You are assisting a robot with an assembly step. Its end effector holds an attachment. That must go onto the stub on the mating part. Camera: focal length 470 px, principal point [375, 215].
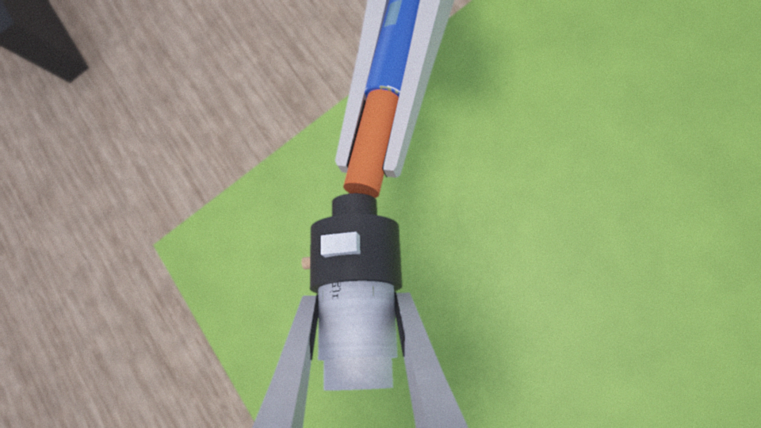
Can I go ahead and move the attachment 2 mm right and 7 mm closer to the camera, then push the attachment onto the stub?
No. Tilt the attachment's back end 15 deg left, pivoting on its leading end. Then make that move, and push it straight on.
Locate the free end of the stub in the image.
[361, 190]
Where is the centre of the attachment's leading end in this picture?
[354, 201]
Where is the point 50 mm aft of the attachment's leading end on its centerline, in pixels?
[356, 313]
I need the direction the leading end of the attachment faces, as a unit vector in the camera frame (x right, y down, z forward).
[-0.04, -0.94, 0.33]
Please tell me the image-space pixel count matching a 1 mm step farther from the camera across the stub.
0.8
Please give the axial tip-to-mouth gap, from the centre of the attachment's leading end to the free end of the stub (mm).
3 mm
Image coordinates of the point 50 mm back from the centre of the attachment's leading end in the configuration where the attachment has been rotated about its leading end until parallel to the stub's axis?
[326, 309]
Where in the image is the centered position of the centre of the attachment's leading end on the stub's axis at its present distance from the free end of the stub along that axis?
[359, 196]
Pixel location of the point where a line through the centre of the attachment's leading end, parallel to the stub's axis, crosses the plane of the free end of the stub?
[355, 195]
